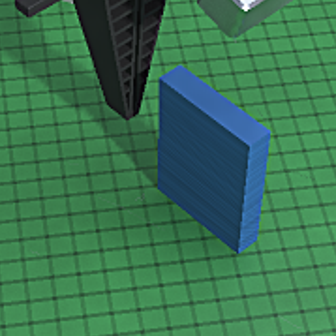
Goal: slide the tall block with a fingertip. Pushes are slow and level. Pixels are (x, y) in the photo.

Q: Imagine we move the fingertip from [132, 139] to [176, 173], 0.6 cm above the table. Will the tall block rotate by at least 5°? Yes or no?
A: No
